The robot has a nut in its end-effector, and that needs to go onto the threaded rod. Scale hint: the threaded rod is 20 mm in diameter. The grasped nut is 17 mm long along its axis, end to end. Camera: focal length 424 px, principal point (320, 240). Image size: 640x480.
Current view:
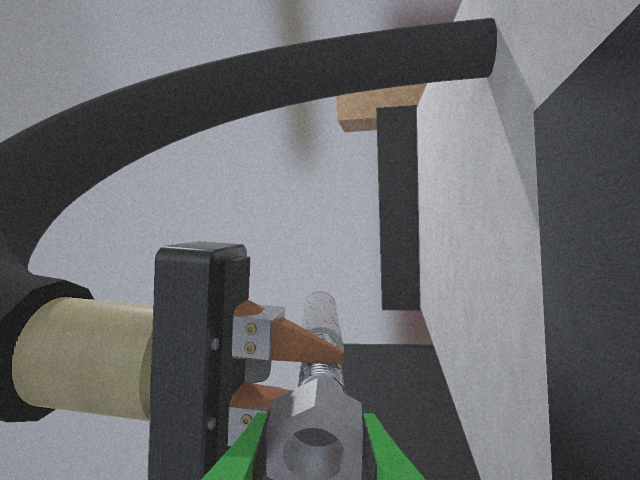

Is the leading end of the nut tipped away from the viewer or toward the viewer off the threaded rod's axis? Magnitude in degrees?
10.0° toward
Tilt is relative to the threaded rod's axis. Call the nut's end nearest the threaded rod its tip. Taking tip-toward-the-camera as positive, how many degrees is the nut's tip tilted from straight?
10.0 degrees
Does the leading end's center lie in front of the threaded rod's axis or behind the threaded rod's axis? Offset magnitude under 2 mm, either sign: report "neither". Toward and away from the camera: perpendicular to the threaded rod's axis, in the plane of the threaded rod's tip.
Behind
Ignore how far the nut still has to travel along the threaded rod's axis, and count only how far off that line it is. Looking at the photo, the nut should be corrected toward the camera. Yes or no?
Yes
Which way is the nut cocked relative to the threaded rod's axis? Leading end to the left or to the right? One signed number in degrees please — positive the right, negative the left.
3.6
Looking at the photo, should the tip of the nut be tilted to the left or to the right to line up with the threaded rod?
To the left.
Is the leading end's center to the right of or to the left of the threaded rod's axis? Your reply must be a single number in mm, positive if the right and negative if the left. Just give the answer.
-1.7
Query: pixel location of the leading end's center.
(317, 422)
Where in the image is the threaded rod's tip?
(321, 397)
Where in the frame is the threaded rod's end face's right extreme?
(344, 397)
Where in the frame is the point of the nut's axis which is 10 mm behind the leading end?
(315, 440)
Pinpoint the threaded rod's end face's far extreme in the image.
(321, 419)
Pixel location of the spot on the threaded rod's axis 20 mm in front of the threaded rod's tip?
(321, 421)
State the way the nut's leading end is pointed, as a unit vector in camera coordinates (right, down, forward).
[0.06, -0.23, 0.97]
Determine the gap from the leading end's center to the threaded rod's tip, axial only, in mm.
11.6
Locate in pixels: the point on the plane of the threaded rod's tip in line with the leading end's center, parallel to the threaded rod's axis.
(317, 408)
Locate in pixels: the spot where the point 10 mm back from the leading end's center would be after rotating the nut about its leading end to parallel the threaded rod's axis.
(317, 436)
